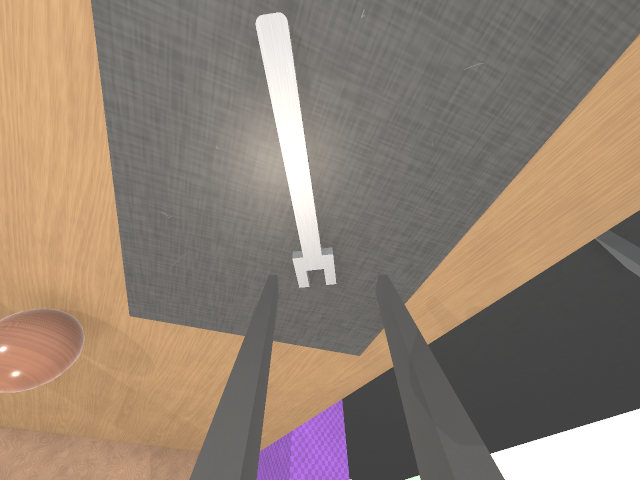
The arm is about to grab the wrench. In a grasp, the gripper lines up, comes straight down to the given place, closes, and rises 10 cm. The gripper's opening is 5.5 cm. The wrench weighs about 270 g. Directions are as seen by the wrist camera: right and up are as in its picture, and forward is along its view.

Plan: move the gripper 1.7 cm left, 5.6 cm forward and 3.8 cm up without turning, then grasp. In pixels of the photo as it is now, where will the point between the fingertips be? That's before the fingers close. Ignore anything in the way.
(304, 221)

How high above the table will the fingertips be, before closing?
0.9 cm

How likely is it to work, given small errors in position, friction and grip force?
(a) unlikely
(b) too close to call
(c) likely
b

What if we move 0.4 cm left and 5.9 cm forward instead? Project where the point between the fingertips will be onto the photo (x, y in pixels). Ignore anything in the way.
(321, 269)

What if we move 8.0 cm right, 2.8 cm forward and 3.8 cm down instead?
(446, 331)

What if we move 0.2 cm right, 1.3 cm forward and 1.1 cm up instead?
(330, 261)

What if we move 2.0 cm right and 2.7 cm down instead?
(363, 331)

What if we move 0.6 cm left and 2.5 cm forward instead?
(318, 275)

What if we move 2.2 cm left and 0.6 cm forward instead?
(289, 280)

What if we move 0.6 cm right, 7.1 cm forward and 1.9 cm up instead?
(331, 245)

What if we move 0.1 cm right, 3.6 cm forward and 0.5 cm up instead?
(328, 266)
